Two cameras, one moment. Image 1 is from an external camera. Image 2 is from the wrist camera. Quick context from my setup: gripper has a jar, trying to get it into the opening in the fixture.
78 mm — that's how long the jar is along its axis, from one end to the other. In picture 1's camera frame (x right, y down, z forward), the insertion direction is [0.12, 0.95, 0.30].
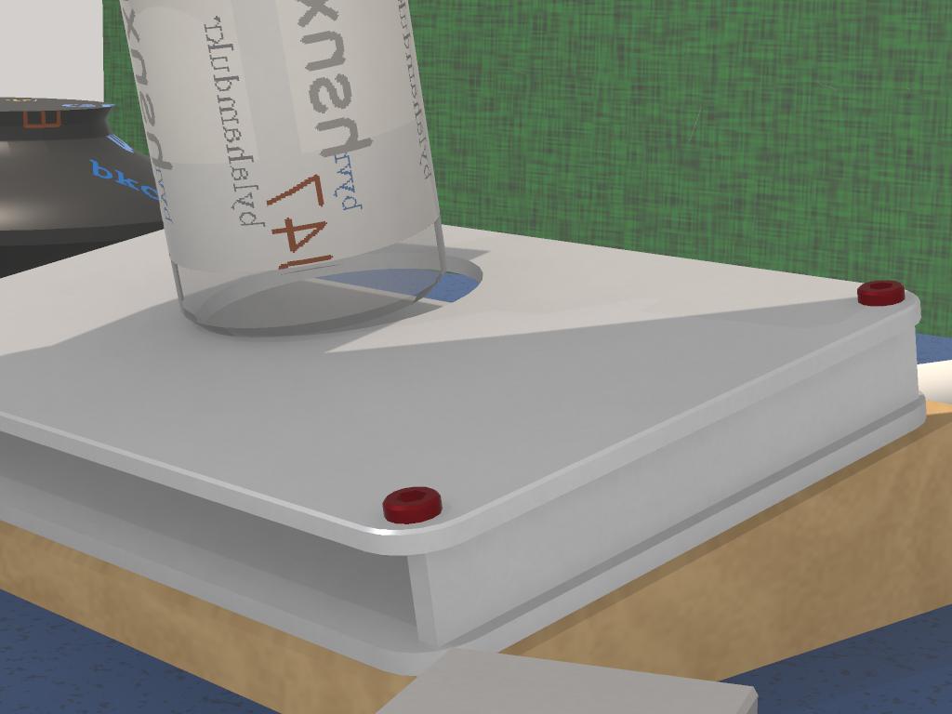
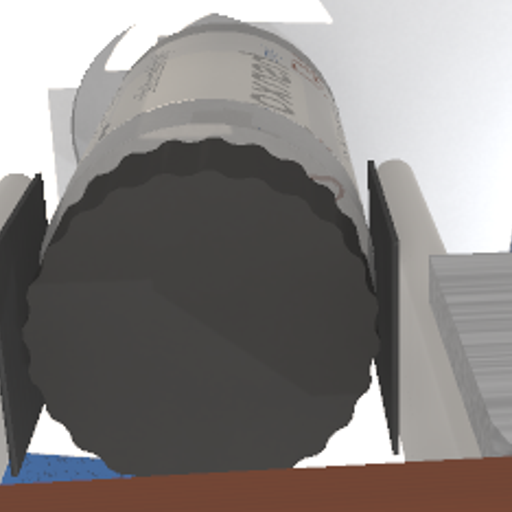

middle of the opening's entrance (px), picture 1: (341, 291)
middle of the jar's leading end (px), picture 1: (316, 297)
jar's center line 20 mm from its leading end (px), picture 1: (293, 162)
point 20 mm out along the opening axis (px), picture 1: (321, 157)
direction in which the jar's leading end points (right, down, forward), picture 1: [0.14, 0.94, 0.30]
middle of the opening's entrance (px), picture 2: (196, 134)
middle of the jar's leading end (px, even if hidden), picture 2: (226, 134)
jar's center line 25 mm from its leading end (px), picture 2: (221, 180)
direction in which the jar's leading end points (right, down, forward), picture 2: [-0.09, -0.34, 0.94]
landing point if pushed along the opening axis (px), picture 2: (226, 134)
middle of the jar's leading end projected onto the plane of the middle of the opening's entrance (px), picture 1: (316, 301)
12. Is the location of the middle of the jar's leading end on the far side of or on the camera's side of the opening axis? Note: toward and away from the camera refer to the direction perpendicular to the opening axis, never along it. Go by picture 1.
camera's side
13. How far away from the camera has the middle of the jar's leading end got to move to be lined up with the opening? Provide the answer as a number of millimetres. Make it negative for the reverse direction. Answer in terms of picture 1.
3.5
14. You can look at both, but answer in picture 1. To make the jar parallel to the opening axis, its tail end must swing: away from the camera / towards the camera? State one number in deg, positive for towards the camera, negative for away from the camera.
0
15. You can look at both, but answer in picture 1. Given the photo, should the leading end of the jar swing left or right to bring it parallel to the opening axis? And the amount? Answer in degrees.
1 deg left
